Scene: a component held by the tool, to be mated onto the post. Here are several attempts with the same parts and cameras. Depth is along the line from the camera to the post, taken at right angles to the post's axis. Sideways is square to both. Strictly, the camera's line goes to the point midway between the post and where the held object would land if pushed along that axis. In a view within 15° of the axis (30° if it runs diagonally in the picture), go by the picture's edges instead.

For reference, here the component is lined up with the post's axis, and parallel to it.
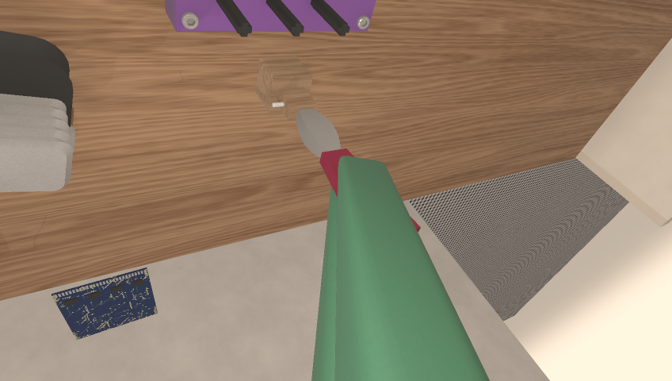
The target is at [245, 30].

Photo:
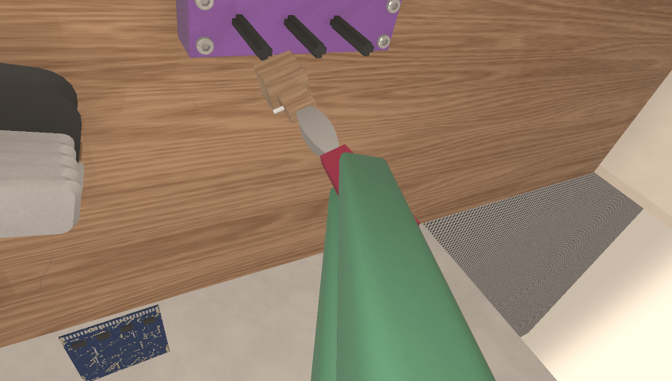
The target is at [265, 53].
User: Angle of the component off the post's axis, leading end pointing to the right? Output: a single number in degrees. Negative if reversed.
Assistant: 2.3

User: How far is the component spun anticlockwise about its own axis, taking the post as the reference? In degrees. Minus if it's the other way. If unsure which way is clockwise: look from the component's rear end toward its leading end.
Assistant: 21.5

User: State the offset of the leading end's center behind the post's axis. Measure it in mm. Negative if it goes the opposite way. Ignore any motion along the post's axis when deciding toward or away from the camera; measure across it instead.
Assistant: 0.4

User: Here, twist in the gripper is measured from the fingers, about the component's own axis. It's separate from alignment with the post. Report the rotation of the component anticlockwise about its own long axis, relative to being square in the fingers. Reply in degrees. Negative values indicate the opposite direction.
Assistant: 21.8

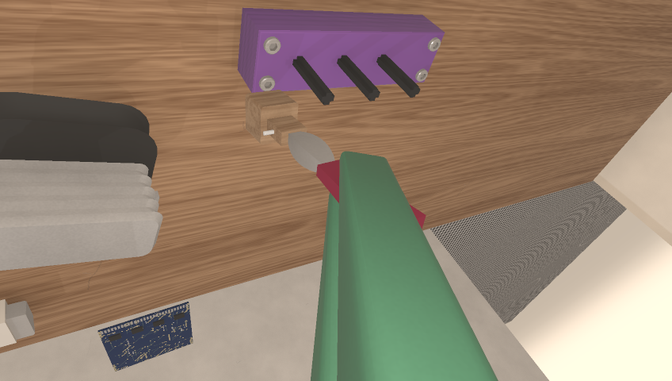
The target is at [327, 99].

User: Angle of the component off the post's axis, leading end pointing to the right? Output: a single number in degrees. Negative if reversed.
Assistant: -10.5

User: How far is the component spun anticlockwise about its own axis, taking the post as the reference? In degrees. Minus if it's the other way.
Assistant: 0.7

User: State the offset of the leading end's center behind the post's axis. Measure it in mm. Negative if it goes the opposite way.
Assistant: -17.6

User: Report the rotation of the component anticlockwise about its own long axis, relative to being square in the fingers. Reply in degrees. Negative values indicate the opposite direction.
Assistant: -0.4
